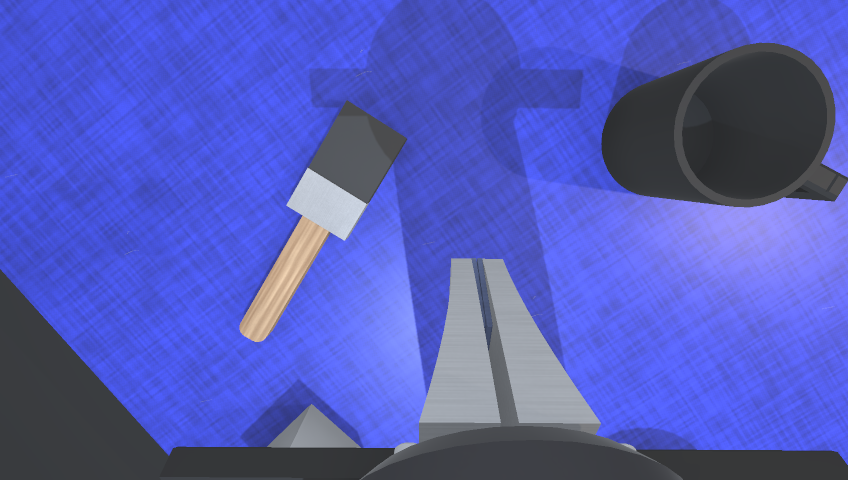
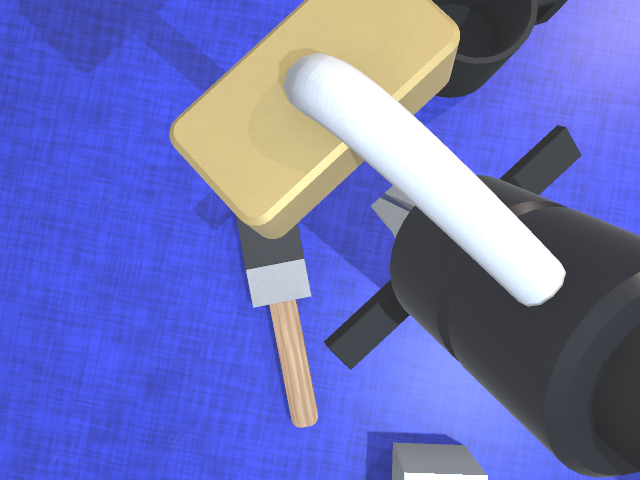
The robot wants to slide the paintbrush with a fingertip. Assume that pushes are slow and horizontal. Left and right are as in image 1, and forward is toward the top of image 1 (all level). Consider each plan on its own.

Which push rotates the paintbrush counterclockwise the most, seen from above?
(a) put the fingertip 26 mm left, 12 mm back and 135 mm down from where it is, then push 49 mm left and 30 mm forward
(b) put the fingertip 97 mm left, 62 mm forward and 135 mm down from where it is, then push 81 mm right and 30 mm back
(a)

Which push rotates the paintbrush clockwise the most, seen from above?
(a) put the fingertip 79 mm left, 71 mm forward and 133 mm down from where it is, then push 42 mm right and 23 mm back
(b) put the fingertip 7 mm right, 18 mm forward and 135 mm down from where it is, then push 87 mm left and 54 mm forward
(a)

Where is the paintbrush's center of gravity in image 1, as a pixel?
[322, 215]

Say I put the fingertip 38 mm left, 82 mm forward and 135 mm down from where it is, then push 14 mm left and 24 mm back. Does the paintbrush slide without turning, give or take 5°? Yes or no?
Yes

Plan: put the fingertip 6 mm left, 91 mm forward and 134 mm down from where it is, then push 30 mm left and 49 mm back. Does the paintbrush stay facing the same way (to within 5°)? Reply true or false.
true

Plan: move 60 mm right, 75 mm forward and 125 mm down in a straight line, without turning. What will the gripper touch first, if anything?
The mug
